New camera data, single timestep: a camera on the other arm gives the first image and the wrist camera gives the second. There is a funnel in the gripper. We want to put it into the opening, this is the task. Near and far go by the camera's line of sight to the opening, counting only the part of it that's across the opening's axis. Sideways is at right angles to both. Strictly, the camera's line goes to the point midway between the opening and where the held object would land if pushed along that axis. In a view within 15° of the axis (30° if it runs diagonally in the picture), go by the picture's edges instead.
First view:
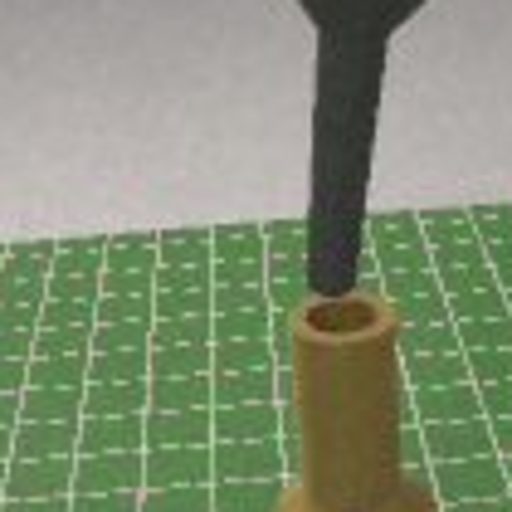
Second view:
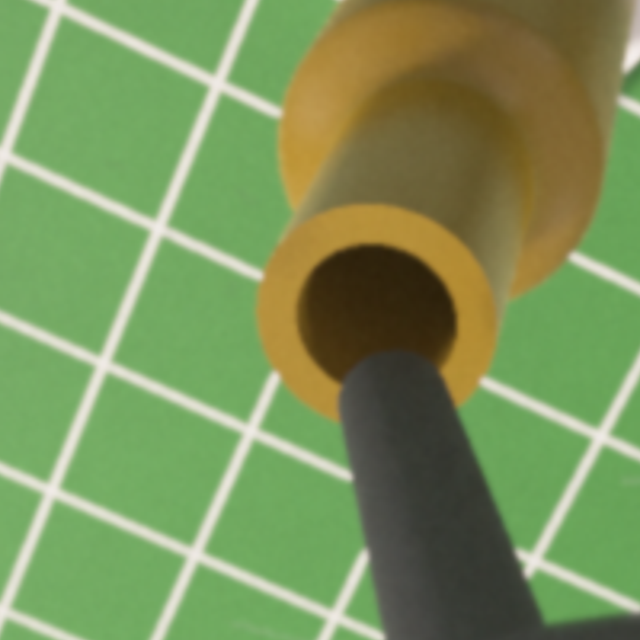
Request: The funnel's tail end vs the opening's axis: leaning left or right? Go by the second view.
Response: Right
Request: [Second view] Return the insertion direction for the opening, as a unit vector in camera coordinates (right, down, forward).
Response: [0.04, -0.49, 0.87]
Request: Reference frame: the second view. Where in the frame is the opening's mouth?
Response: (376, 320)
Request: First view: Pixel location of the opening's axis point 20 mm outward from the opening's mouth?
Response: (336, 200)
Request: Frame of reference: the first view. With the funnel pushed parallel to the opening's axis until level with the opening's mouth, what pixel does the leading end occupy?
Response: (333, 326)
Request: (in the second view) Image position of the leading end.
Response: (393, 402)
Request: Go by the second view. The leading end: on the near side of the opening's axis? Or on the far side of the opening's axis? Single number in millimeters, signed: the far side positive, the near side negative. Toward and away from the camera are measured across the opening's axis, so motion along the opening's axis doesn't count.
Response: 1.9
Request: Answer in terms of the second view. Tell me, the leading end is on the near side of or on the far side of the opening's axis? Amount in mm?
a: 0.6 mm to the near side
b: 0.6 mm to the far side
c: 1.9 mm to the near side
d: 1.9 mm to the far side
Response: d
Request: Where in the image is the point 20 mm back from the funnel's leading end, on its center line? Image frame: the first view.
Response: (339, 175)
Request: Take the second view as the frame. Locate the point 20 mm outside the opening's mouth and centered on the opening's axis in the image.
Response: (332, 434)
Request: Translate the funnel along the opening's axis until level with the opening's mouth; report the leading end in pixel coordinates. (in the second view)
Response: (409, 358)
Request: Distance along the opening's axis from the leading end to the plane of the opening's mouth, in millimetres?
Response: 8.0 mm
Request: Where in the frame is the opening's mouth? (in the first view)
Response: (341, 315)
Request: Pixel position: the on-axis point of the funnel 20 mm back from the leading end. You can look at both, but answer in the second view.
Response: (434, 535)
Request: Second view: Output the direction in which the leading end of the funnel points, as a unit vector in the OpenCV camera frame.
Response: [-0.22, -0.50, 0.84]
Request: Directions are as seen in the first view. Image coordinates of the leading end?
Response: (330, 280)
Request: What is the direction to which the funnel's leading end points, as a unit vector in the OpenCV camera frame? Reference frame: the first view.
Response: [-0.18, 0.75, 0.64]
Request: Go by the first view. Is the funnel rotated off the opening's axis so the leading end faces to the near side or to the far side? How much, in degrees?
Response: 14° to the far side
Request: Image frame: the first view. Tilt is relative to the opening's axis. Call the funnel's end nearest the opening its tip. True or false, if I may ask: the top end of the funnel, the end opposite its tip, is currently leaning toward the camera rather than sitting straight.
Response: True
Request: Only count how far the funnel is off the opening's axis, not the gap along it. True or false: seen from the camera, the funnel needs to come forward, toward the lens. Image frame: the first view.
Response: False
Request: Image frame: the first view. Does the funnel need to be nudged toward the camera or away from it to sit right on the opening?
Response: Away from it
